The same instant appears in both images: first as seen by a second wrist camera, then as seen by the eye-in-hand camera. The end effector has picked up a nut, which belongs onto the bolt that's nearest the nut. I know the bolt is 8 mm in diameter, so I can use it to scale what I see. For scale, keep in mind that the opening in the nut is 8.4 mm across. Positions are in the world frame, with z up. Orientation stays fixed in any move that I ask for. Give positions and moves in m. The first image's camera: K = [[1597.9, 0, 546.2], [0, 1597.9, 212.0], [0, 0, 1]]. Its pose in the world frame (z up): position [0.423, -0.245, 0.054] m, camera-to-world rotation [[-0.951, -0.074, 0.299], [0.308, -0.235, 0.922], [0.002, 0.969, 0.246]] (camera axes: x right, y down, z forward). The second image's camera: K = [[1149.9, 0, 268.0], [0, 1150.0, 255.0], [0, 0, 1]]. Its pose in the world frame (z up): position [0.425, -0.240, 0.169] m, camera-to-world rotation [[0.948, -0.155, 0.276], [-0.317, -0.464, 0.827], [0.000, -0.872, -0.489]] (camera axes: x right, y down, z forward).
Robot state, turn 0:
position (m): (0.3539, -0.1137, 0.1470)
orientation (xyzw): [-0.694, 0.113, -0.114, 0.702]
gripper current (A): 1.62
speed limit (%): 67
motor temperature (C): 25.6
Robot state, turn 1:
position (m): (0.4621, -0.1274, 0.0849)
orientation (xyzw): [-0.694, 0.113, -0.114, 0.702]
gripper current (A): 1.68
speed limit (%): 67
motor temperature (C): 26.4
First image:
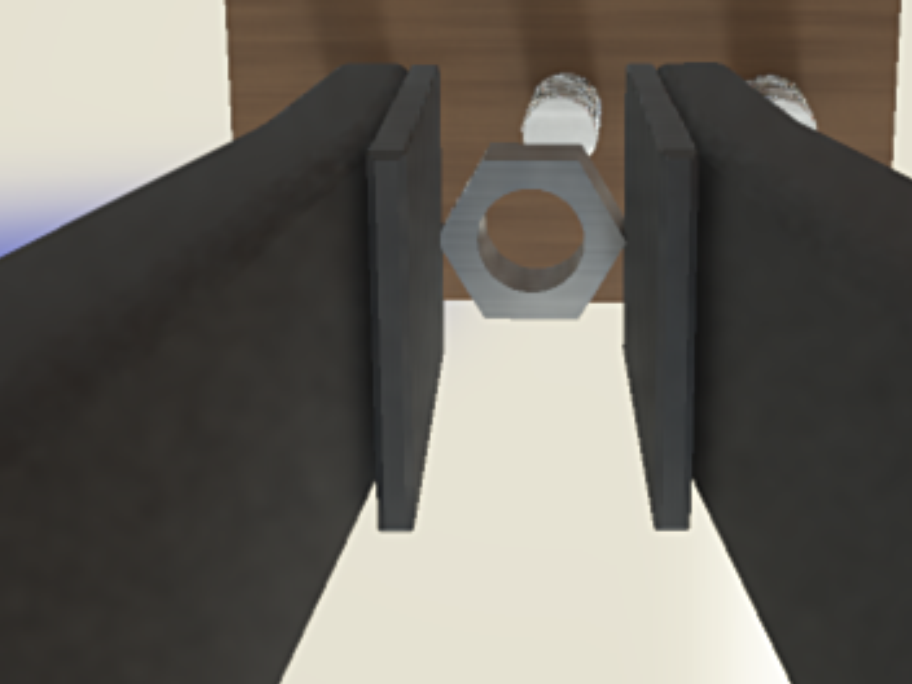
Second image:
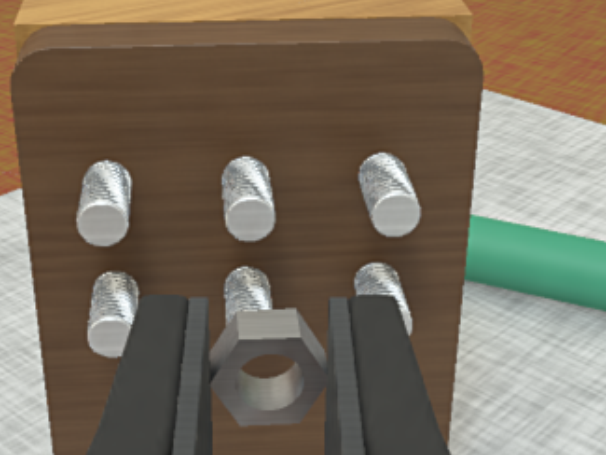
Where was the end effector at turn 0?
(0.3539, -0.1137, 0.1470)
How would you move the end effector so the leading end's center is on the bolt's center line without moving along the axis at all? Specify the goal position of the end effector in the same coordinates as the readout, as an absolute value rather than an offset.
(0.4620, -0.1274, 0.0850)
